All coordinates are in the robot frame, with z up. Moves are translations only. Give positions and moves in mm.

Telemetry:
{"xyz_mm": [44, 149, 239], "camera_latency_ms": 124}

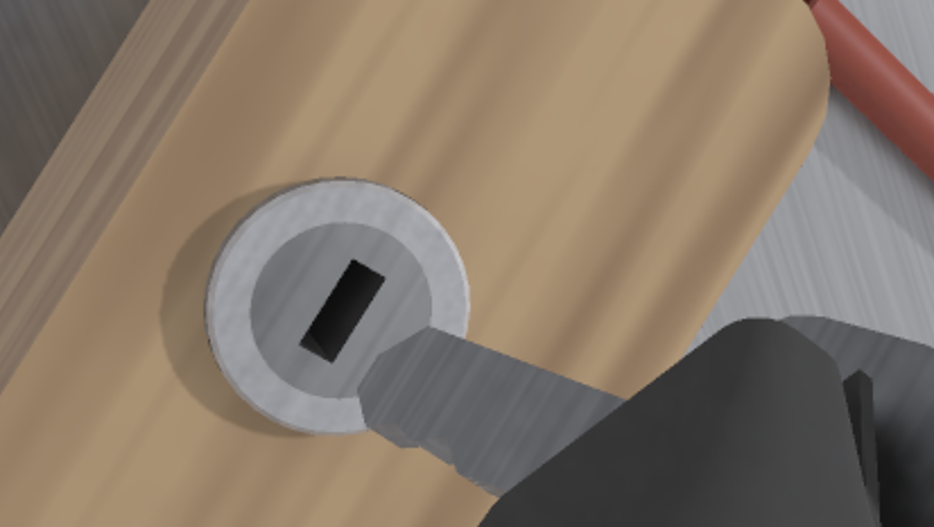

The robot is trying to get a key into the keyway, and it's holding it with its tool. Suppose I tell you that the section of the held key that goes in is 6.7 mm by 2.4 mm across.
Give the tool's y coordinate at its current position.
149 mm
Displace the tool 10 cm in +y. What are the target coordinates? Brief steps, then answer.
Now at [44, 149, 239]
Move by [0, 100, 0]
x: 44 + 0 = 44
y: 149 + 100 = 249
z: 239 + 0 = 239
So: [44, 249, 239]
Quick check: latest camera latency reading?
124 ms
